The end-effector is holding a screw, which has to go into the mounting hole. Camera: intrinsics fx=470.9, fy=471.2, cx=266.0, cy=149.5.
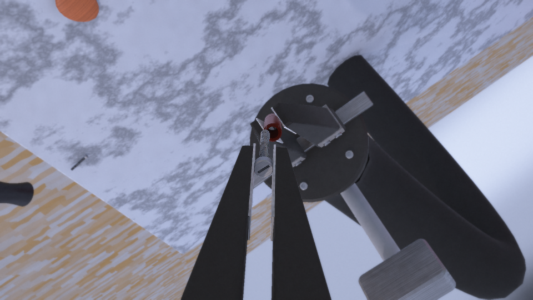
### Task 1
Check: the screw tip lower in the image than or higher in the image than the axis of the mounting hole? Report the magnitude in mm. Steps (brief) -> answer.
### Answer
Leading end at x=265, y=133, mounting hole at x=272, y=132
Gap along the axis ≈ 15.3 mm
Pushed straight in, it lands at x=265, y=125
Its miss has a component of 7.1 px up in the image
Scale that way ≈ 2.68 px/mm
Offset = 7.1 / 2.68 = 2.6 mm
So: Higher, 2.6 mm
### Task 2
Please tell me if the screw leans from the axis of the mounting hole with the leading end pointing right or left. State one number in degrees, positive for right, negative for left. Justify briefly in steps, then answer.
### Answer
Leading end at x=265, y=133
20 mm back along its center line: x=263, y=160
If it were straight, that would be at x=264, y=146
The difference has a component of 0.1 px left
At about 3.38 px/mm, that's 0.1 / 3.38 = 0.0 mm
Its tail end leans asin(0.0 / 20) = 0° that way
So: 0
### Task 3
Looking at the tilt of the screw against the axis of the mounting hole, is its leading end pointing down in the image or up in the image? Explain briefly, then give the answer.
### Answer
Leading end at x=265, y=133
20 mm back along its center line: x=263, y=160
If it were straight, that would be at x=264, y=146
The difference has a component of 13.7 px down in the image
At about 3.29 px/mm, that's 13.7 / 3.29 = 4.2 mm
Its tail end leans asin(4.2 / 20) = 12° that way, so its leading end points up in the image
So: Up
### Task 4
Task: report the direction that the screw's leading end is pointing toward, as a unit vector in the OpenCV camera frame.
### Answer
[0.02, -0.43, 0.90]
